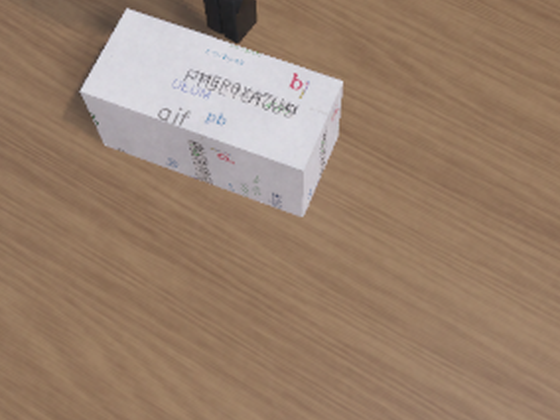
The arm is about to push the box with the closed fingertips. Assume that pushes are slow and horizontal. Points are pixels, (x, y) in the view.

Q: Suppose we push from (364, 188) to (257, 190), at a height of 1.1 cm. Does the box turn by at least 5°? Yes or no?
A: Yes
